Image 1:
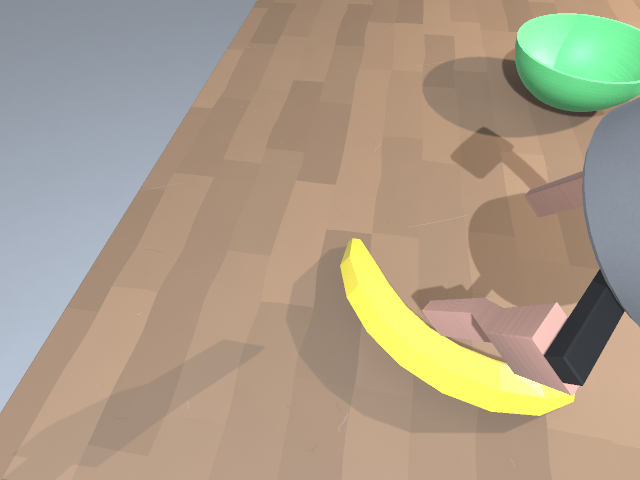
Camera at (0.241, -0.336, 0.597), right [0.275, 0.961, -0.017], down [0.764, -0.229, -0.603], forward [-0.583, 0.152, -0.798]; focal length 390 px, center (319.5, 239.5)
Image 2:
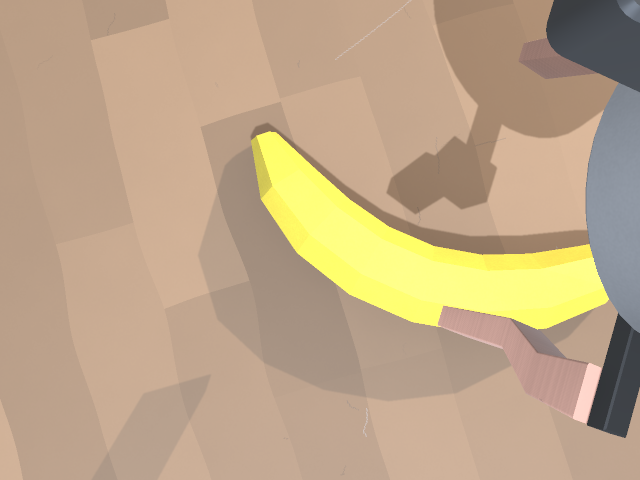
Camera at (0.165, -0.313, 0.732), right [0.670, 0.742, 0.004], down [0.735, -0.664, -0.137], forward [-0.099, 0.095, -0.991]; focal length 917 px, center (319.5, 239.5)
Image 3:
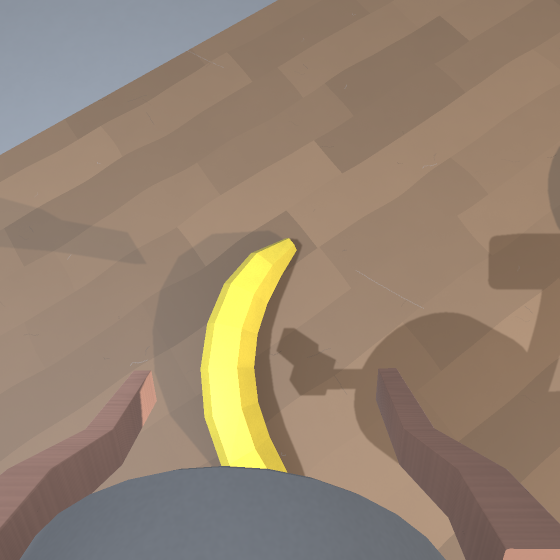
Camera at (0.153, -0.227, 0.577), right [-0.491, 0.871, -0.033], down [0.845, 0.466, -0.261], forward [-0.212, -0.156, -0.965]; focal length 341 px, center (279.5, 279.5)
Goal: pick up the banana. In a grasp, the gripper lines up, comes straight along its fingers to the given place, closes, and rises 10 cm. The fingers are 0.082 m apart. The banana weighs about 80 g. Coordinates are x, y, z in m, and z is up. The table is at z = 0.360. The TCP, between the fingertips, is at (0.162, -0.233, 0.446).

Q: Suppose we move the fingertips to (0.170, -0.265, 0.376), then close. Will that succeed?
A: Yes

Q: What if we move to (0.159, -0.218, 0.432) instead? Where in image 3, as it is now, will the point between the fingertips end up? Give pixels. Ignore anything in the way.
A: (302, 397)

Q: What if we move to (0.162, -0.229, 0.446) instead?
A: (274, 391)

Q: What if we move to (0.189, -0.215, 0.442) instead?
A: (273, 480)

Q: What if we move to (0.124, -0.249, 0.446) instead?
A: (278, 278)
